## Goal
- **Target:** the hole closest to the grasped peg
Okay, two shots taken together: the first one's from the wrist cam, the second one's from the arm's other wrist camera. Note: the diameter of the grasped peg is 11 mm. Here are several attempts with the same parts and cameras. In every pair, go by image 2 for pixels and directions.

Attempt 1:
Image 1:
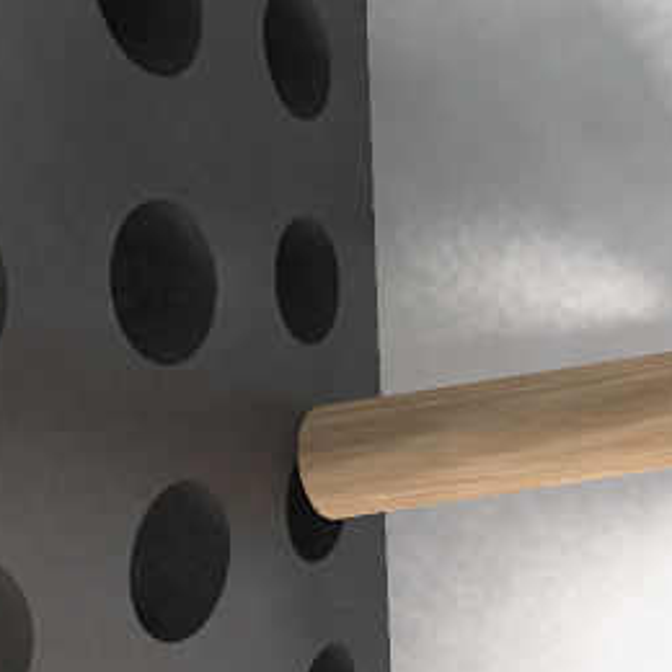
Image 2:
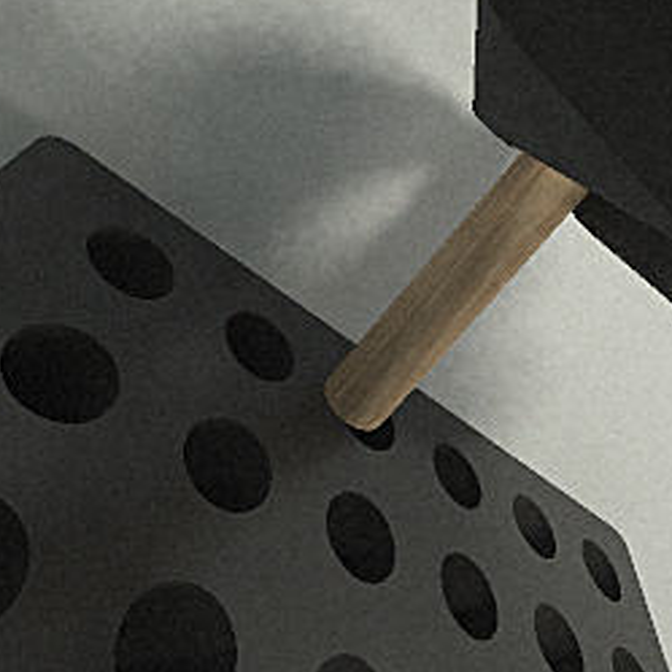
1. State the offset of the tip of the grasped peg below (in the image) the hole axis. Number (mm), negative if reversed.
-3.1
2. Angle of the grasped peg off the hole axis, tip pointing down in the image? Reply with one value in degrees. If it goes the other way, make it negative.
7.9

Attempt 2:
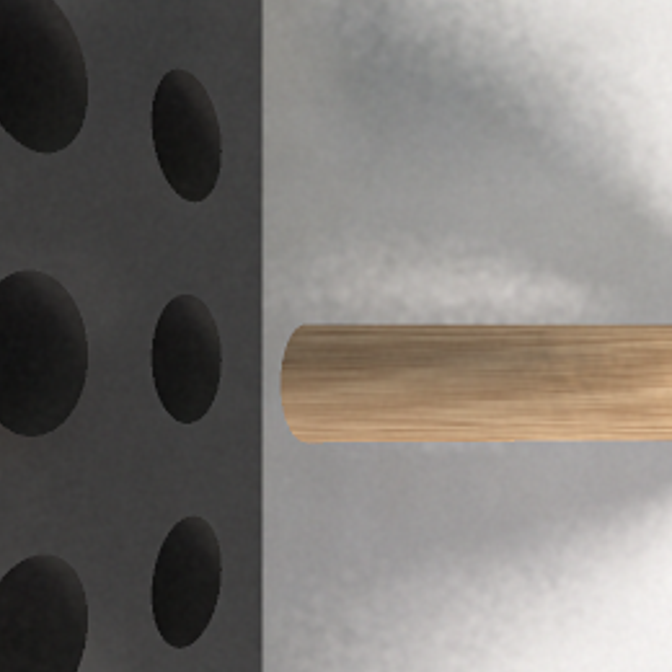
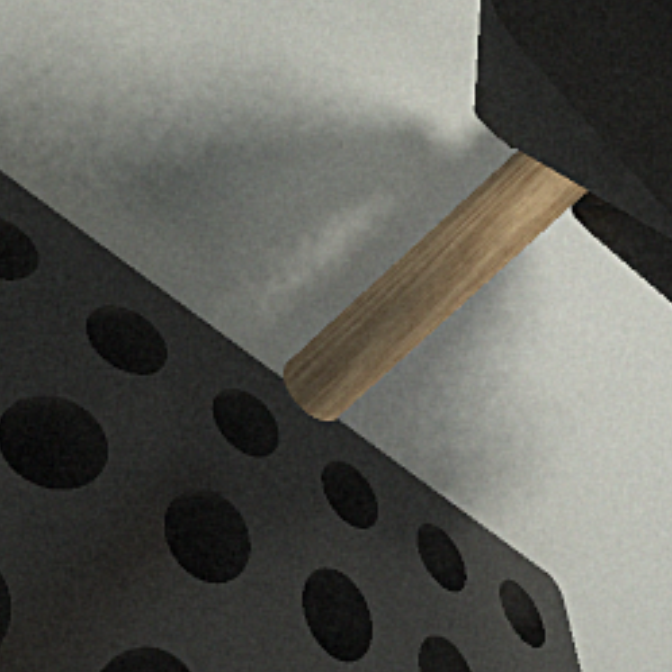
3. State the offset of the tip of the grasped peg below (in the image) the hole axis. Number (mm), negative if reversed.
3.1
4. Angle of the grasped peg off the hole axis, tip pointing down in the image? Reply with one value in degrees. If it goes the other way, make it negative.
-0.1

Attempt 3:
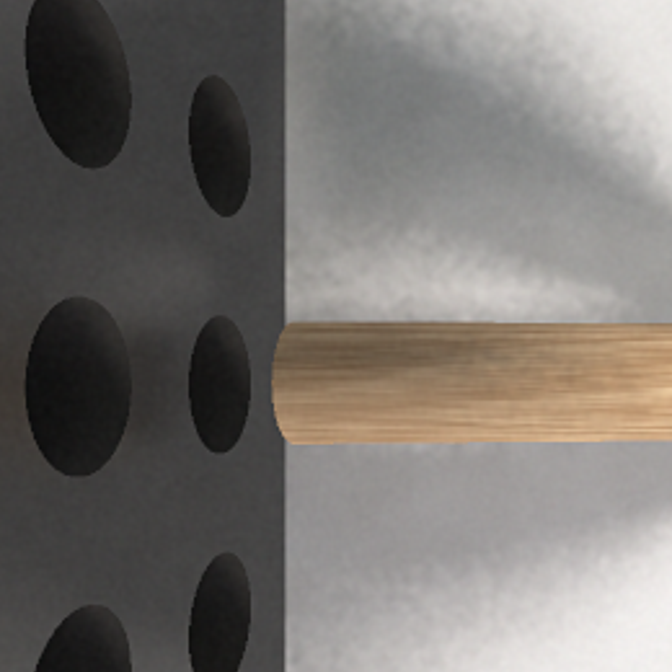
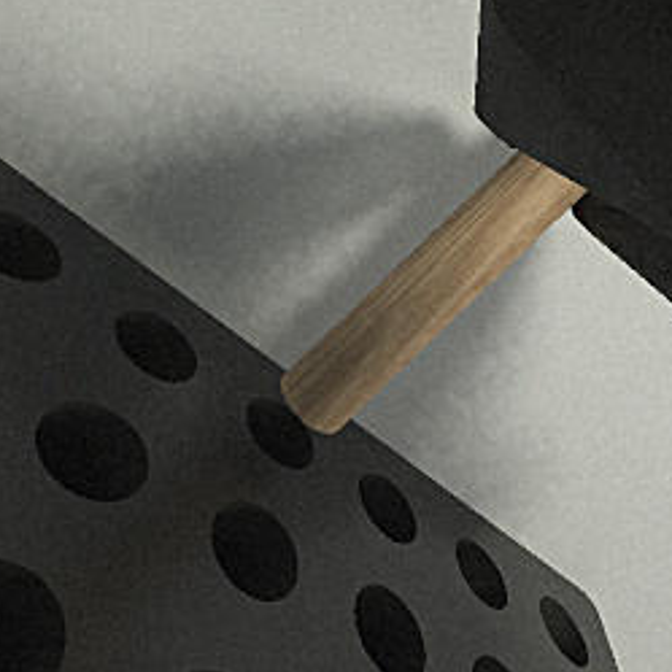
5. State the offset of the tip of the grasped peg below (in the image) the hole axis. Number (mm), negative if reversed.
-0.2
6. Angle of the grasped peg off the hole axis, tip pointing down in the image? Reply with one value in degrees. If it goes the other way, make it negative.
0.2

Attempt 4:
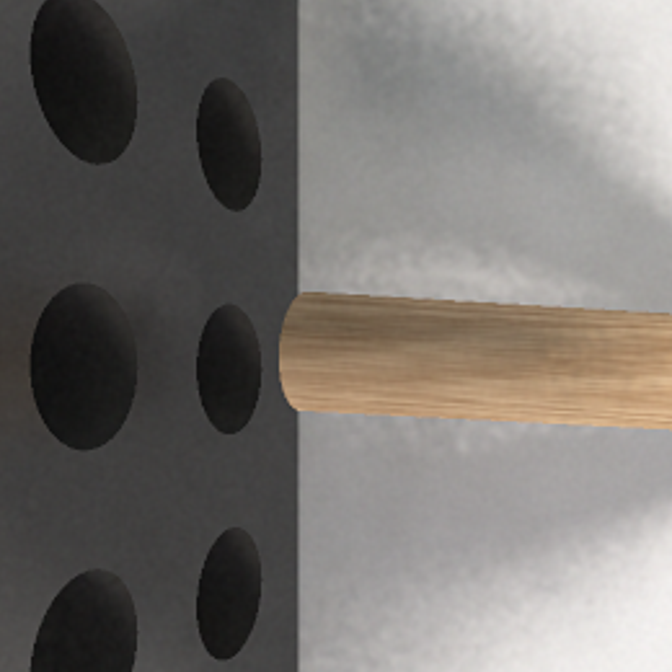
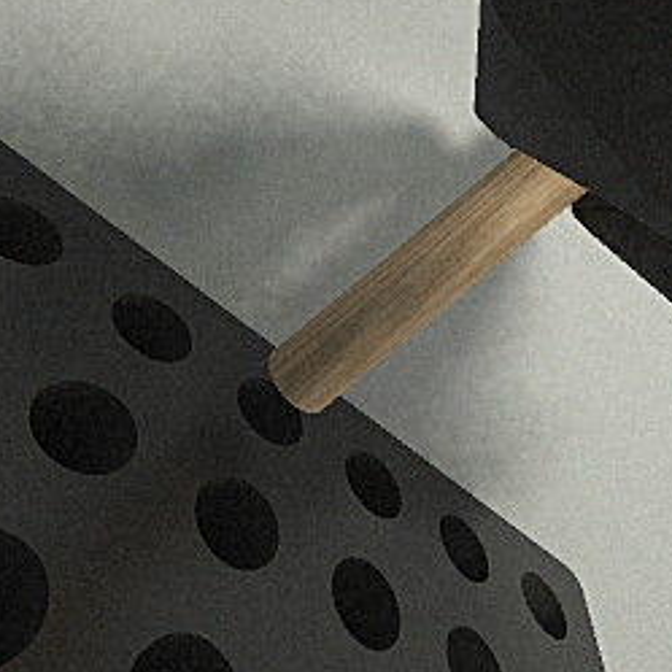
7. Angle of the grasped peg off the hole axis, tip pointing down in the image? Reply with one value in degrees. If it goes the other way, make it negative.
-2.9
